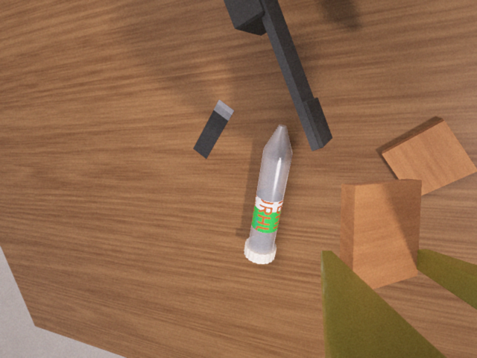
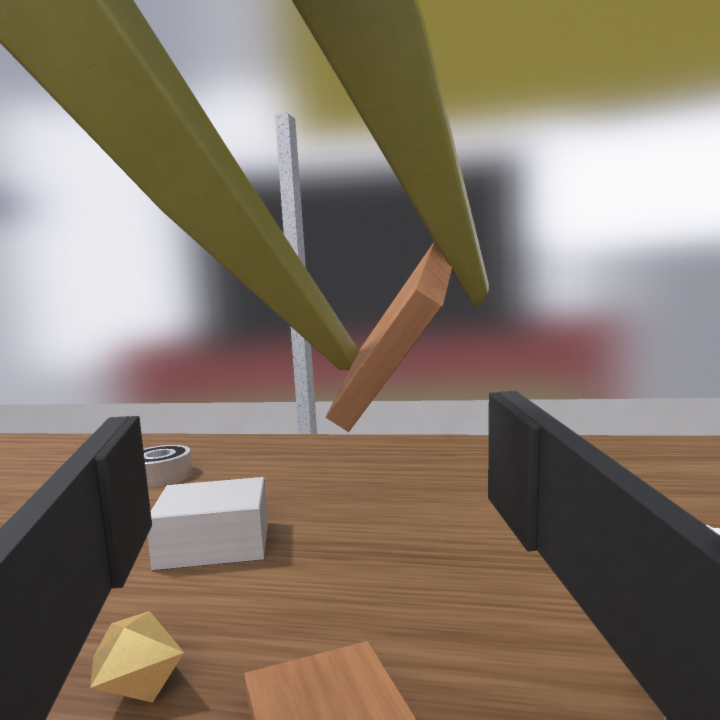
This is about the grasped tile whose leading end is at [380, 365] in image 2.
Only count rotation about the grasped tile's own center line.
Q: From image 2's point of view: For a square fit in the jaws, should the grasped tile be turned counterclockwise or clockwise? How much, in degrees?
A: 26 deg clockwise
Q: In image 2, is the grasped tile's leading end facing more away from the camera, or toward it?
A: toward
